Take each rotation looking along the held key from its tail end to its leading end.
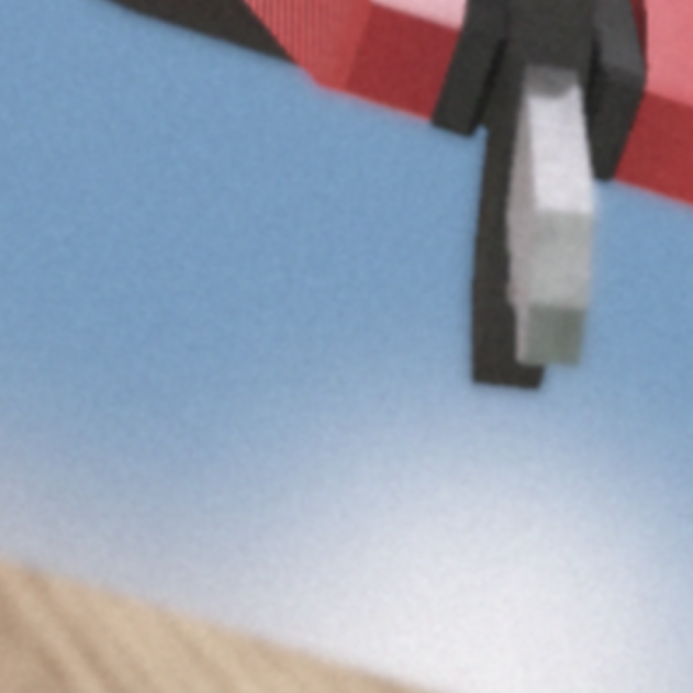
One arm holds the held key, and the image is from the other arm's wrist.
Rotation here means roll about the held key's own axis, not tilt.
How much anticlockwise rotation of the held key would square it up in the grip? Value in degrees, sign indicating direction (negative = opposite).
12

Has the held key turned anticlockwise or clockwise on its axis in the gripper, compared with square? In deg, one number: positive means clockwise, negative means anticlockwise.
12
